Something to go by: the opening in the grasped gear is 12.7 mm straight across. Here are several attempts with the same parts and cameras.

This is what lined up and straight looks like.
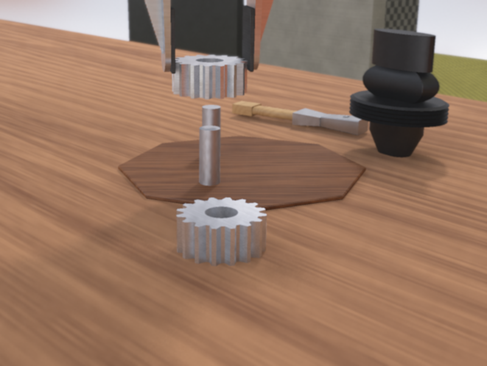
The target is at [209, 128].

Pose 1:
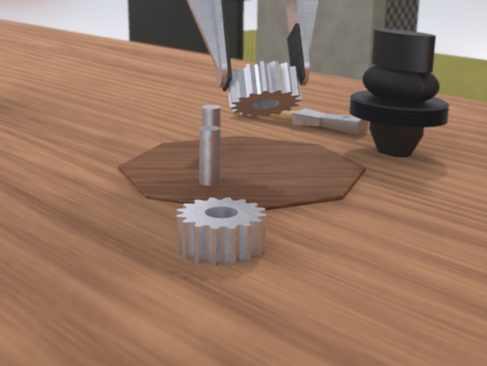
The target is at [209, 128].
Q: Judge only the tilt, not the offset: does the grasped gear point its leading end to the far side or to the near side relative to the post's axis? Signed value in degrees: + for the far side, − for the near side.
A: -33
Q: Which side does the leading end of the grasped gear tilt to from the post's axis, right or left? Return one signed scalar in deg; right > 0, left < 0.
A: 6
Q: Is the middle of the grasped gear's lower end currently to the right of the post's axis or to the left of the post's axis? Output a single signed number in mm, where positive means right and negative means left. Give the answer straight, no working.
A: 26.2
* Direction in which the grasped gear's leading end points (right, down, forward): [0.10, 0.96, -0.25]

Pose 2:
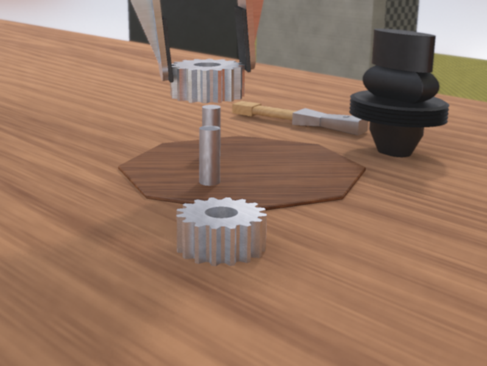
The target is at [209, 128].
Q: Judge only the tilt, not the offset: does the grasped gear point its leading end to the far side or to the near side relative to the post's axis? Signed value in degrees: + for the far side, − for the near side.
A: 0
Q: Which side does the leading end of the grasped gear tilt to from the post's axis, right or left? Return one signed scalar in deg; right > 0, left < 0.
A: 0
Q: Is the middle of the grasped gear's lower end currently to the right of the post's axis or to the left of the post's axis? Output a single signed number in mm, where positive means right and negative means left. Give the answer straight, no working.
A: -1.0
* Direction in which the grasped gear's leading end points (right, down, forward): [-0.01, 0.95, 0.31]

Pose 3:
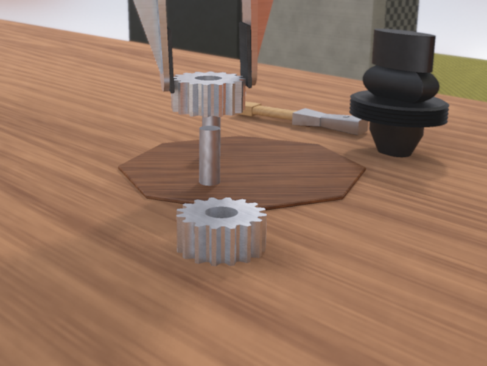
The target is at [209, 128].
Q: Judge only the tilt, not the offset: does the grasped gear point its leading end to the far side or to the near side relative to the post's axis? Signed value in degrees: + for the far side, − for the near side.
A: 0
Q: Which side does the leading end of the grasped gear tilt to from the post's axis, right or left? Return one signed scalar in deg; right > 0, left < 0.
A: 0
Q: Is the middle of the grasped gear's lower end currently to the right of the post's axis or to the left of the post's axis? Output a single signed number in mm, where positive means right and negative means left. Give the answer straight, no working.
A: -0.6
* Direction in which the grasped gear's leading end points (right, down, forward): [-0.02, 0.95, 0.31]
